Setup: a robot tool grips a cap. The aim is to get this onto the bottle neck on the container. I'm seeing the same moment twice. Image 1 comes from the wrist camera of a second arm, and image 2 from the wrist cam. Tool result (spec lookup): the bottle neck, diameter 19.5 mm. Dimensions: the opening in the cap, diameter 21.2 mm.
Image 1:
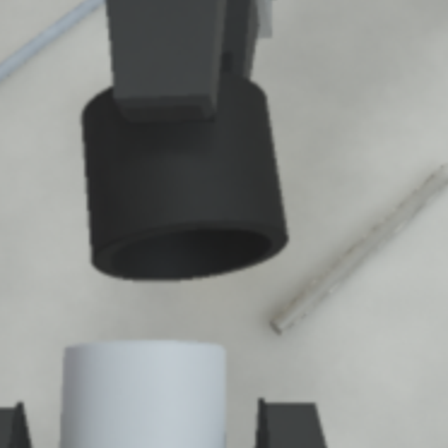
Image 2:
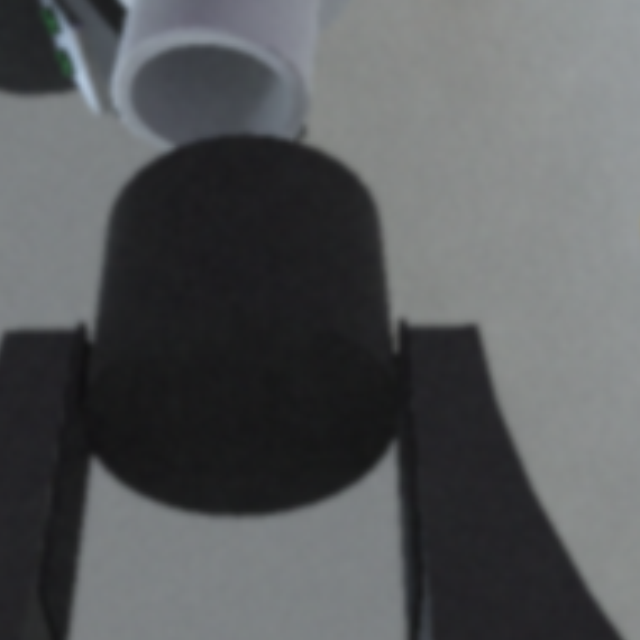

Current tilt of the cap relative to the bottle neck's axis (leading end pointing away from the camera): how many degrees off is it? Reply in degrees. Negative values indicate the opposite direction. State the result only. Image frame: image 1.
-6

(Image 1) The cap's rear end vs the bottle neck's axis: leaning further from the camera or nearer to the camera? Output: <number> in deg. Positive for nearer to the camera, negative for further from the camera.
-6

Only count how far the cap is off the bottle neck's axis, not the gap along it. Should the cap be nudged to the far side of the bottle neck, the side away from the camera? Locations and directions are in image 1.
No

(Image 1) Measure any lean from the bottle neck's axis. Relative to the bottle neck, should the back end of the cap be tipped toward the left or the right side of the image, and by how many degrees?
Toward the right side, 6 degrees

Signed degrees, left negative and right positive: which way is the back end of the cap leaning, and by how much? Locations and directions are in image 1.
-6°
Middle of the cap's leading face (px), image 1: (190,254)
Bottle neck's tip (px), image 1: (144,347)
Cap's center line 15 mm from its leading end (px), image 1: (178,148)
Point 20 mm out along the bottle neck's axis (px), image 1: (147,187)
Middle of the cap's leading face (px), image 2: (244,234)
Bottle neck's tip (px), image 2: (210,101)
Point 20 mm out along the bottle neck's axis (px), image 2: (183,273)
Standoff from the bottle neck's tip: 12.0 mm
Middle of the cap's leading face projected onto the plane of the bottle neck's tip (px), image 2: (256,136)
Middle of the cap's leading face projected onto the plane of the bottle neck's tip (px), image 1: (190,349)

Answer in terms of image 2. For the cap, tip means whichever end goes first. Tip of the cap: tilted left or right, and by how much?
Left by 4°

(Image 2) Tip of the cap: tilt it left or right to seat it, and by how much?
Right by 4°
